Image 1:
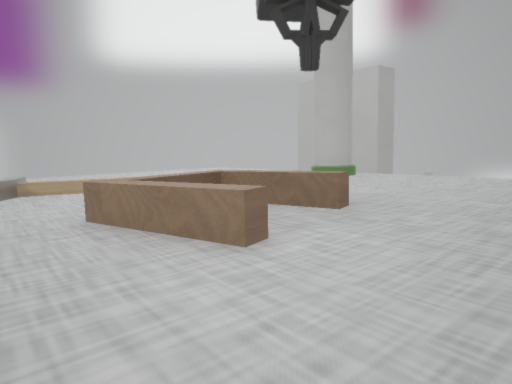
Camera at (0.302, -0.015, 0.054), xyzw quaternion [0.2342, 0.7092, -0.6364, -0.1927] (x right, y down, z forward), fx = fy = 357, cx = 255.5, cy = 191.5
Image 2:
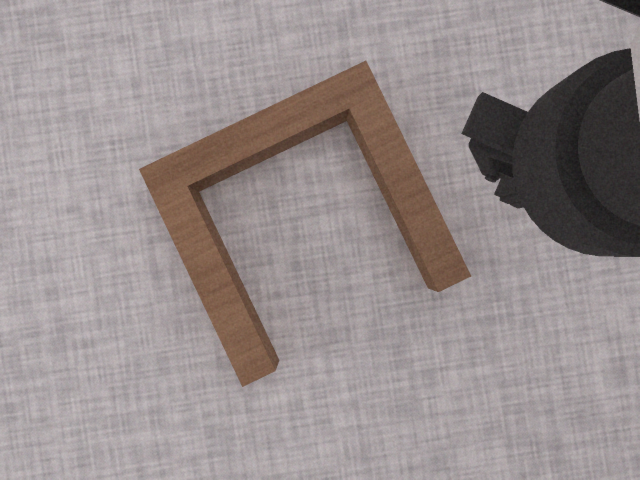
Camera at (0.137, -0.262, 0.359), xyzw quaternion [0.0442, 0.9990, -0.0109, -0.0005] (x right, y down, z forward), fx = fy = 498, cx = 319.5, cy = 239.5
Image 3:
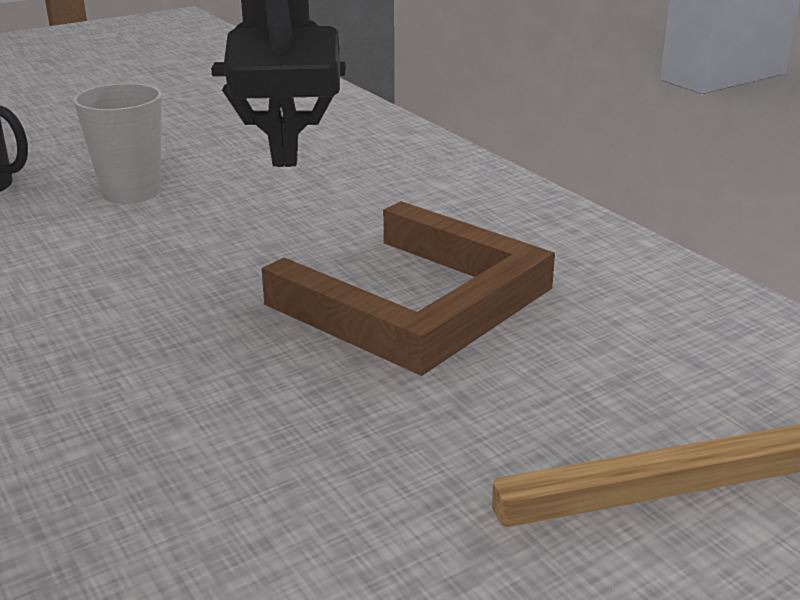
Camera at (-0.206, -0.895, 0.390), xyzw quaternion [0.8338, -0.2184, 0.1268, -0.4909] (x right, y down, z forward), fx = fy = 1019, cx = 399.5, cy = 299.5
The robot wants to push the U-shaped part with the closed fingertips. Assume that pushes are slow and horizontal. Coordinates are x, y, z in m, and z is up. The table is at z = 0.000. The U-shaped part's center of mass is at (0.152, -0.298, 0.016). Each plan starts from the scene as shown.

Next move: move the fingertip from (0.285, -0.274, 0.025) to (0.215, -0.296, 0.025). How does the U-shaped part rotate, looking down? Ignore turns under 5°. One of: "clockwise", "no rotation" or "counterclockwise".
no rotation

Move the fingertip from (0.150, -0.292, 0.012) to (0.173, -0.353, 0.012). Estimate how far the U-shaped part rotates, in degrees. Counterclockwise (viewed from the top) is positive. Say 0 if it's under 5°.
0

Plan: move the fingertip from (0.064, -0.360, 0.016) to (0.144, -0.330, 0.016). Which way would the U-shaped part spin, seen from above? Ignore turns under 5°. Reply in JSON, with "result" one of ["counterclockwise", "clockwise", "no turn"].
{"result": "counterclockwise"}

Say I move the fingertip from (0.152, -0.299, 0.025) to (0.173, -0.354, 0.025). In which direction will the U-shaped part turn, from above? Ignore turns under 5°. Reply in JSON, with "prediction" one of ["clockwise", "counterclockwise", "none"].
{"prediction": "none"}

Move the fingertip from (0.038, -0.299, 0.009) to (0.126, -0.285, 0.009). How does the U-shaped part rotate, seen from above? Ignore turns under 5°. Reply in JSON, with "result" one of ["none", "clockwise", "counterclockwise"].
{"result": "clockwise"}

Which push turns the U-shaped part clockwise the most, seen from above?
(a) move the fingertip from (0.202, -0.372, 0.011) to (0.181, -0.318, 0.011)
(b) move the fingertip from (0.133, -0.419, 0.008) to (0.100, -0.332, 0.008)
(b)

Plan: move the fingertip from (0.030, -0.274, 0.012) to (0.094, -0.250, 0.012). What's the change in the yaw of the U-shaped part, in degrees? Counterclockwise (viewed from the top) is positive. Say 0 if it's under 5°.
-18

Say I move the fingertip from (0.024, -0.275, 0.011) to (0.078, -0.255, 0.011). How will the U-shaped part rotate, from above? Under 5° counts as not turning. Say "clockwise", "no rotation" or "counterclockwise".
clockwise

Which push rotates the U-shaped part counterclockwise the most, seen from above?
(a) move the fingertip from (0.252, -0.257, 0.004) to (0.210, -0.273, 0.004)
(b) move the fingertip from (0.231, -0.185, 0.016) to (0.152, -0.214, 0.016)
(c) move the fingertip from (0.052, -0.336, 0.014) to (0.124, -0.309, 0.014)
(b)
